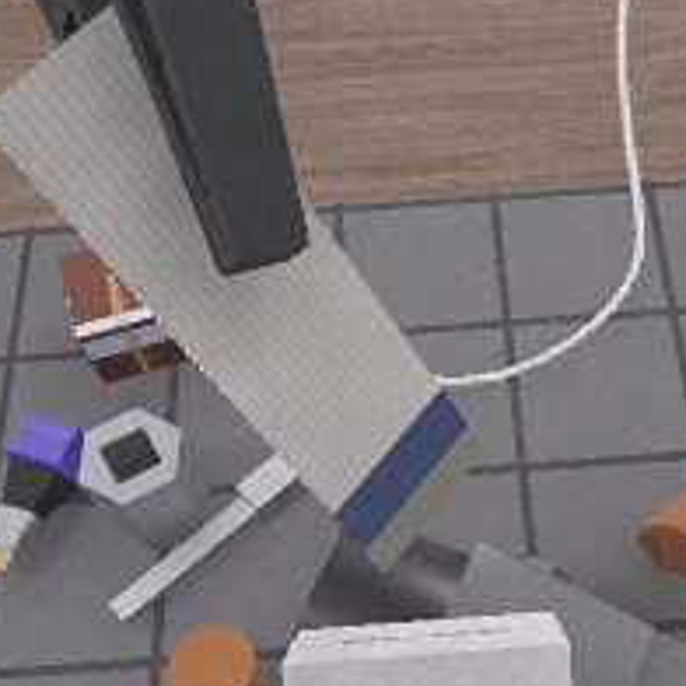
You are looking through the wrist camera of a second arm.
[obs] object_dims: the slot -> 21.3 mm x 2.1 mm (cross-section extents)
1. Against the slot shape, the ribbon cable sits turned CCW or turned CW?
CCW
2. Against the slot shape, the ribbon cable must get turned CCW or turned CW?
CW
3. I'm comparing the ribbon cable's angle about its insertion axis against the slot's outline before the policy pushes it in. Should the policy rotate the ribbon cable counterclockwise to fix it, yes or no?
No.
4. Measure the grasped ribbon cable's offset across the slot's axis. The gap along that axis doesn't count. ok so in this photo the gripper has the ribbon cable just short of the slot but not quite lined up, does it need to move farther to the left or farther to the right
farther to the left
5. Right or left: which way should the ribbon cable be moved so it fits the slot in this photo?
left
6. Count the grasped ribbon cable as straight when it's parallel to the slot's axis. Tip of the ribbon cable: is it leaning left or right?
Right.
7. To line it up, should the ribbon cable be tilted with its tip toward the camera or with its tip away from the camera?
Tilt it 27° with its tip toward the camera.
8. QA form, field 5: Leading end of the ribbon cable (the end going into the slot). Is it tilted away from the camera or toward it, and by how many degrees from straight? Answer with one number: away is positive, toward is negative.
27°
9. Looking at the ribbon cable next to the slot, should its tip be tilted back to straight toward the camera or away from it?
Its tip should be tilted back toward the camera.
